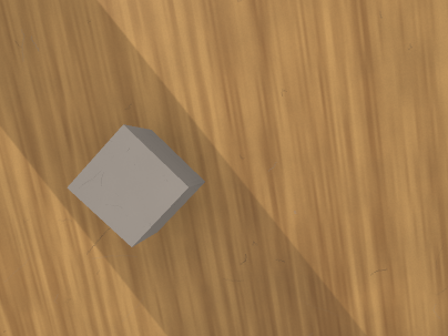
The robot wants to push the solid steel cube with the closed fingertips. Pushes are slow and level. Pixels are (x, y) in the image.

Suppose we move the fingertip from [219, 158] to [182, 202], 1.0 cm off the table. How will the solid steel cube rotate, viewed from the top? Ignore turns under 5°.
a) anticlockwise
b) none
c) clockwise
c
